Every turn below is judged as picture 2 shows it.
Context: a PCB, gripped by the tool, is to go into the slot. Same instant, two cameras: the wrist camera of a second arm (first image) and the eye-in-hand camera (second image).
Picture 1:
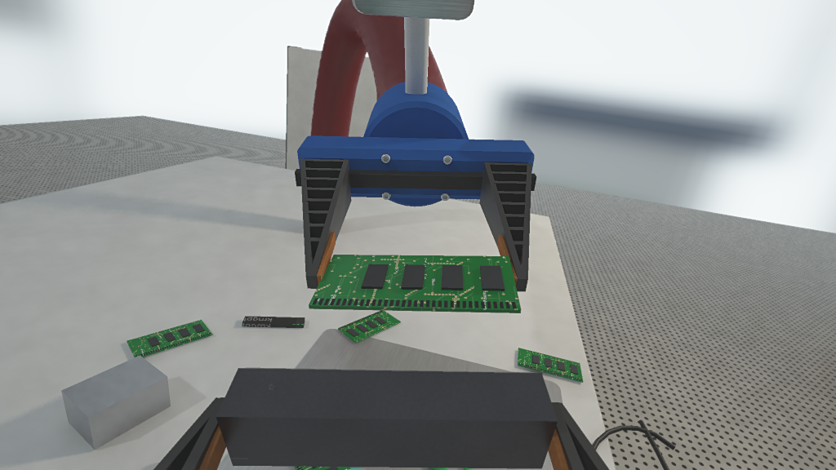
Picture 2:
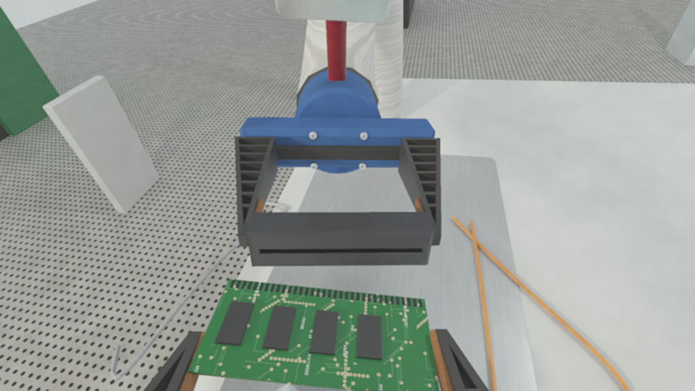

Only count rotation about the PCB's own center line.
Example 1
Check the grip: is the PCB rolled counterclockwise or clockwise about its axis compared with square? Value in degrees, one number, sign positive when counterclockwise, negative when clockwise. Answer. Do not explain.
-3.4
